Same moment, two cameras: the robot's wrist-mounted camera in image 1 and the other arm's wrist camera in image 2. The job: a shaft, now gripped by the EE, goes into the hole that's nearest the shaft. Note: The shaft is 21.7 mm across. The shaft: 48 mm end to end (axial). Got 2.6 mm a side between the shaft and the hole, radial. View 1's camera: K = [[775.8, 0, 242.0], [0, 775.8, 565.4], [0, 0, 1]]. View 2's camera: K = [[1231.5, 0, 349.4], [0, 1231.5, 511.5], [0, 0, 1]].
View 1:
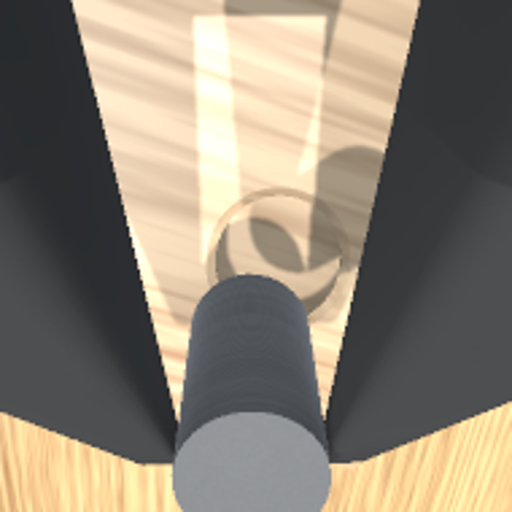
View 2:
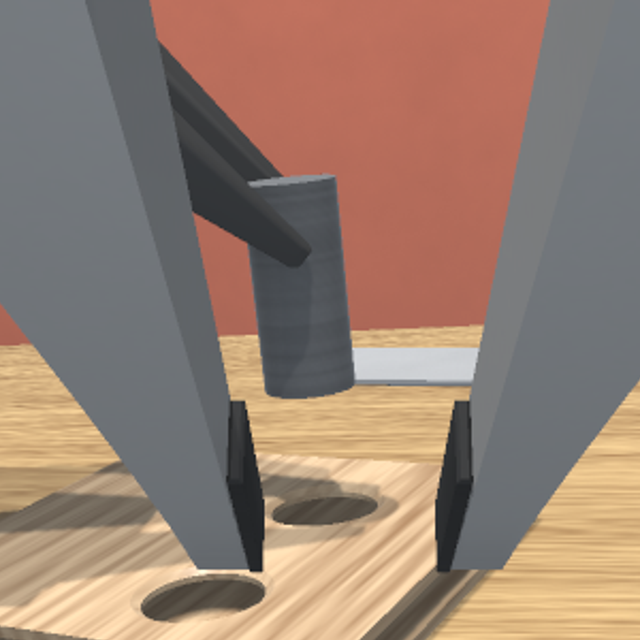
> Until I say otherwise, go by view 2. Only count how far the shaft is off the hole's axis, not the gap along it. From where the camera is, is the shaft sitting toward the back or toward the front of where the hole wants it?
front

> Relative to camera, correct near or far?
Far
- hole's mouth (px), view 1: [278, 265]
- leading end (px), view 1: [249, 333]
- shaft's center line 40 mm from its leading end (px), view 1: [251, 451]
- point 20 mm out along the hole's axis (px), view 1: [281, 302]
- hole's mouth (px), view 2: [323, 504]
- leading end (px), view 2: [310, 387]
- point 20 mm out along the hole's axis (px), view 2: [315, 427]
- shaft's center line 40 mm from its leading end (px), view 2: [292, 216]
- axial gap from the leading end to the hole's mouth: 32 mm
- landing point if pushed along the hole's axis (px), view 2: [323, 512]
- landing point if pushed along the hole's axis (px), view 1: [249, 270]

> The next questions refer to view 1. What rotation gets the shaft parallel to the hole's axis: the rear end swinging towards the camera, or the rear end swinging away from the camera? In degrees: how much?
0°
